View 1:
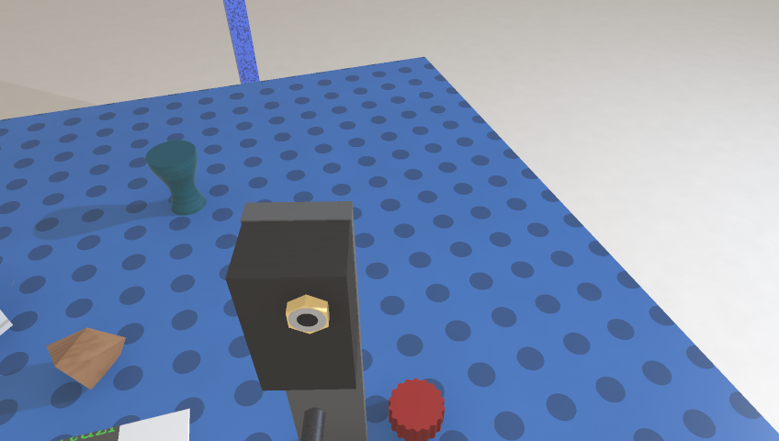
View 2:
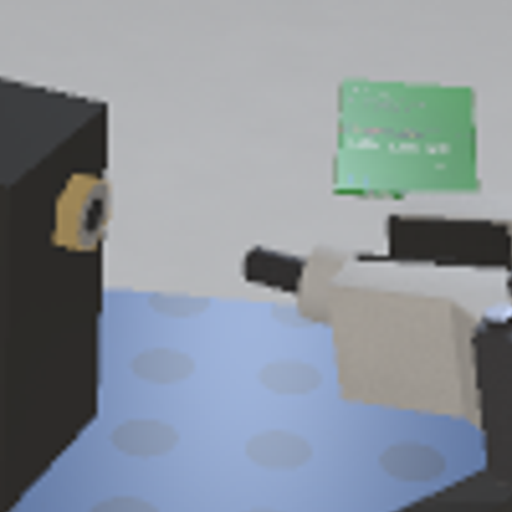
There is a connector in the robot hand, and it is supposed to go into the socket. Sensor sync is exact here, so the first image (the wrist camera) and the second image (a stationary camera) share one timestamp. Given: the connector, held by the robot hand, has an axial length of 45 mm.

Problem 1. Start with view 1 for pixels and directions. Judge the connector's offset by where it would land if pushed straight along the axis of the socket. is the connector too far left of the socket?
no
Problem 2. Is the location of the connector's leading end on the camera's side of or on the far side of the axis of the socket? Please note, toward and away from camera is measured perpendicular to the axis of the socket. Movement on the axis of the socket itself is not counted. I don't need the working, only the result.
Far side
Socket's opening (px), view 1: (307, 320)
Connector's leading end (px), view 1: (315, 411)
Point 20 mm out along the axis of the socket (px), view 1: (299, 386)
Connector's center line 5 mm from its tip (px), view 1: (313, 431)
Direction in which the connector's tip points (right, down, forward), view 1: [0.00, -0.67, 0.75]
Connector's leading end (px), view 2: (248, 262)
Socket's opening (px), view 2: (93, 215)
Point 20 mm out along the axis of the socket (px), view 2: (210, 245)
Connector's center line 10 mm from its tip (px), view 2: (307, 278)
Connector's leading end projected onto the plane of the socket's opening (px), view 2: (104, 225)
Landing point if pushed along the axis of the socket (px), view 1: (323, 328)
